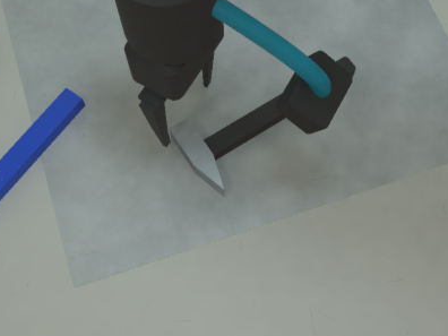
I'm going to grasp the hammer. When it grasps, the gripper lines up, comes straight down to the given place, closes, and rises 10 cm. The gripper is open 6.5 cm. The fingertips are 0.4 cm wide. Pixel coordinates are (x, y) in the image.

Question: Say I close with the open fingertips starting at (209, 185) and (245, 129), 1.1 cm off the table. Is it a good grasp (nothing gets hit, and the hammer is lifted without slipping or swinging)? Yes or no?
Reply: No
